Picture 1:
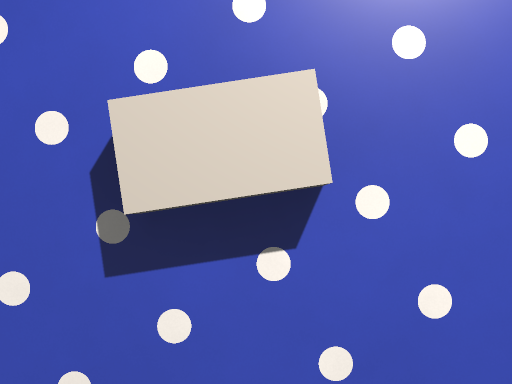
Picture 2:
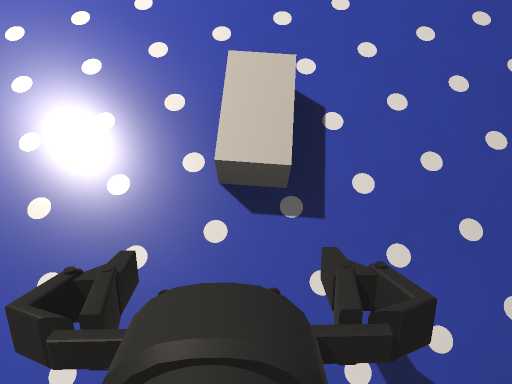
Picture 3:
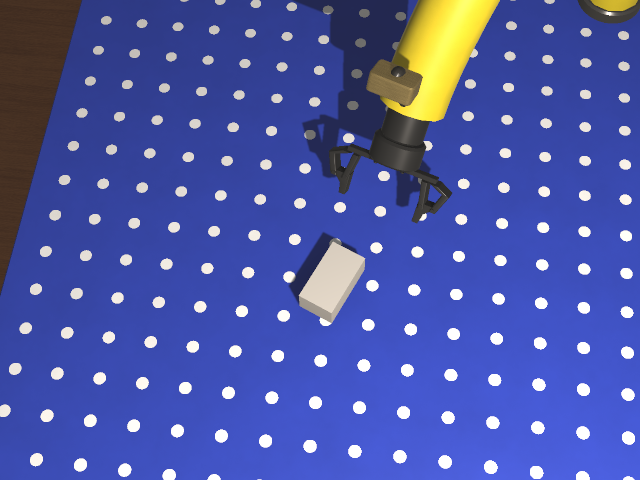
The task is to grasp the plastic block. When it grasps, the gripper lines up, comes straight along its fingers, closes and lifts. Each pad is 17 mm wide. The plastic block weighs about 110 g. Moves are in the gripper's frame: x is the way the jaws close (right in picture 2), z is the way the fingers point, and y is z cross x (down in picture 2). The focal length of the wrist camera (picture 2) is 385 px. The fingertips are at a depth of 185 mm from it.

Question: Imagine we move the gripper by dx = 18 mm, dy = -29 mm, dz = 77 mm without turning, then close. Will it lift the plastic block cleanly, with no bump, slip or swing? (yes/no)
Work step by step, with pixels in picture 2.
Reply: Open fingertips: (193, 168) and (329, 166)
Their height above the table: 9 mm
Way in: clear.
The fingers overlap it by 26 mm from their tips.
Width at the pads: 44 mm
Once gripped, the pads press on it head-on.
Weight: about 110 g
Center of mass: (257, 119)
The pads can hold that.
Answer: yes
